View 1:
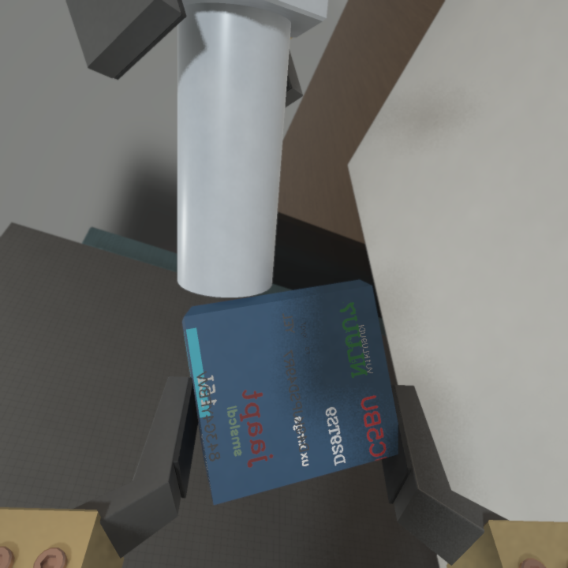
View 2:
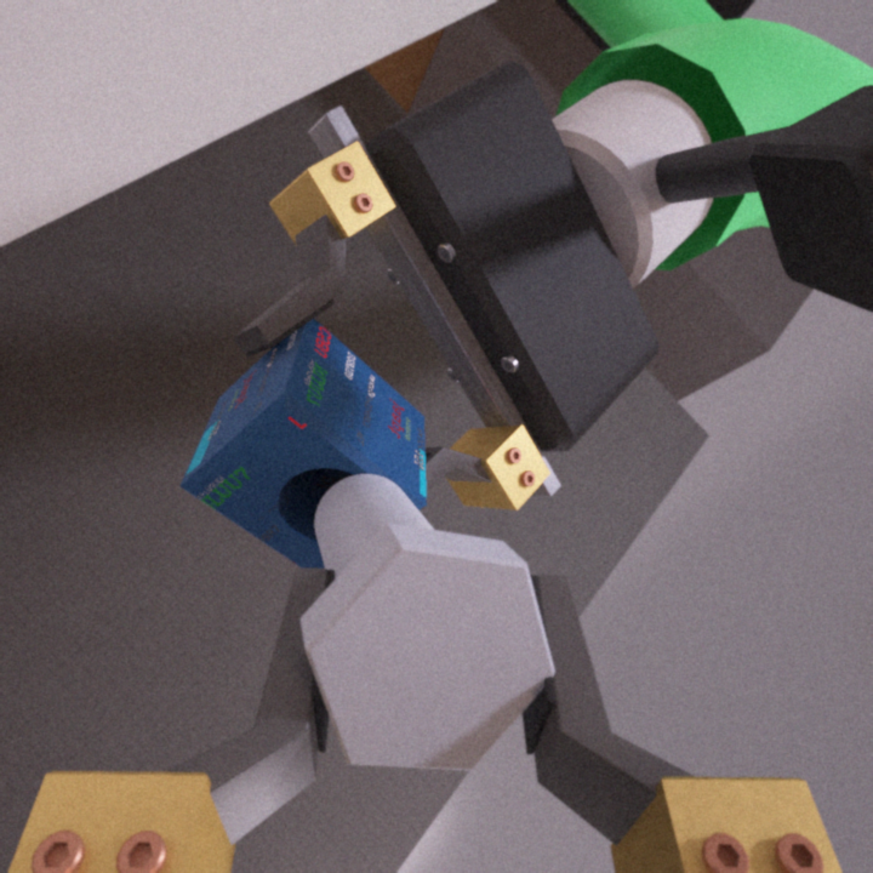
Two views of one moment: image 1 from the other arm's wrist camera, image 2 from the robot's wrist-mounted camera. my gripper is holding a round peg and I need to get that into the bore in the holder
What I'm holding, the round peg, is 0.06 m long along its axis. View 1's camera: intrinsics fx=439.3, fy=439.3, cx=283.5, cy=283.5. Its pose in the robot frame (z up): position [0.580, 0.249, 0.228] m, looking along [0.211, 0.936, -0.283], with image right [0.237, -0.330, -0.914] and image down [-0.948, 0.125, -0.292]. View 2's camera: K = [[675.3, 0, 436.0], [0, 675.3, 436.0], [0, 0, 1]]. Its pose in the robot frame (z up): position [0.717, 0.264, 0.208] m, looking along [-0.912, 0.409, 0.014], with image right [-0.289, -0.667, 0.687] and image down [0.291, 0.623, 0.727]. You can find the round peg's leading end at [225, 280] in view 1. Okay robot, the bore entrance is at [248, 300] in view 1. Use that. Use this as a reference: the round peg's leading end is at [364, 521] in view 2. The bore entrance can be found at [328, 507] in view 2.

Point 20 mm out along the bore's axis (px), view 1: [234, 217]
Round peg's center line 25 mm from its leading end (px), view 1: [229, 162]
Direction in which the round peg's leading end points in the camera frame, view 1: [-0.08, 0.94, 0.33]
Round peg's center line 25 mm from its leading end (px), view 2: [386, 564]
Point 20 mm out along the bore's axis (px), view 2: [317, 576]
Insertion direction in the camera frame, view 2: [-0.03, -0.57, 0.82]
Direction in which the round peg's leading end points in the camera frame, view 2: [-0.26, -0.18, 0.95]
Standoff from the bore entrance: 0.48 cm
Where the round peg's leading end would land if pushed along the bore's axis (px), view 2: [365, 506]
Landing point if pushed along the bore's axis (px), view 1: [229, 302]
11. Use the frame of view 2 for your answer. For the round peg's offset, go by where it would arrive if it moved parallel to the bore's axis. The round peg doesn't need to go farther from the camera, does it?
Yes, it does.
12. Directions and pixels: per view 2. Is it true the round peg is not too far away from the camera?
Yes
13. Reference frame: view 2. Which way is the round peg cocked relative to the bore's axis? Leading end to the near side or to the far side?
Far side
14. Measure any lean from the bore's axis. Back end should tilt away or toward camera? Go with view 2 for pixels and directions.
away
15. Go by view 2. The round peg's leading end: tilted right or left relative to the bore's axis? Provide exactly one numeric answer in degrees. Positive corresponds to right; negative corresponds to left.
-9
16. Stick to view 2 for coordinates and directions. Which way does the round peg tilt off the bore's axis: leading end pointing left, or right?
Left
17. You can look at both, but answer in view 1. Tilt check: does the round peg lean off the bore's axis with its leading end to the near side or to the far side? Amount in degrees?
25° to the far side
